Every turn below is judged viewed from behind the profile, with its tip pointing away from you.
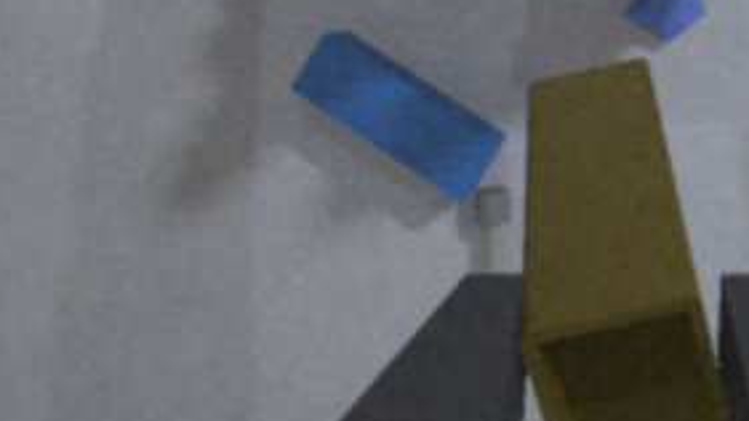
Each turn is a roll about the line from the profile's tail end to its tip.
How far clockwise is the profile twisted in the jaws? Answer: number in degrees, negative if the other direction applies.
-12
